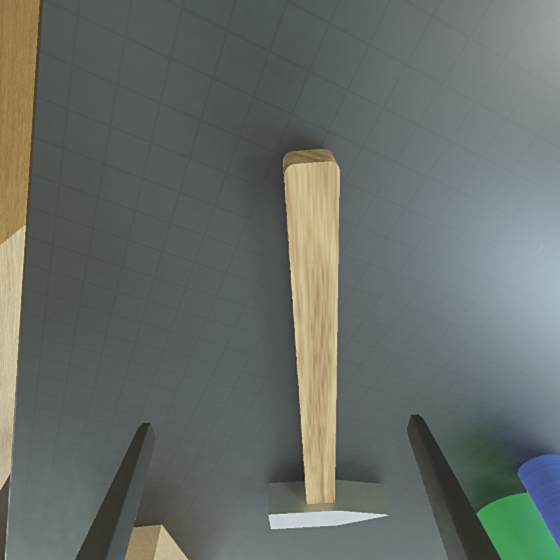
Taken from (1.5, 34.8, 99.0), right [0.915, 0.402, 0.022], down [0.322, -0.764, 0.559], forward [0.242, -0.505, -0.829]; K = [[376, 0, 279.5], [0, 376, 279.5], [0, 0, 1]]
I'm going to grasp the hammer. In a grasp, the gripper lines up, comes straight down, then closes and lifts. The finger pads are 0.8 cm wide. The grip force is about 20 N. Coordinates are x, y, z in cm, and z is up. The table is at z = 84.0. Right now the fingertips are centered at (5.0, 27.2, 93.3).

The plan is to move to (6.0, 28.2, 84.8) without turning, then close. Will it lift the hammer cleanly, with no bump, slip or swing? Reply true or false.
false

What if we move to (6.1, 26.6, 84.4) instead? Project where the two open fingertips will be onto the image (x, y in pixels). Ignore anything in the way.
(223, 271) and (361, 267)

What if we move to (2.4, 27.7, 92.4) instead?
(59, 363) and (320, 355)
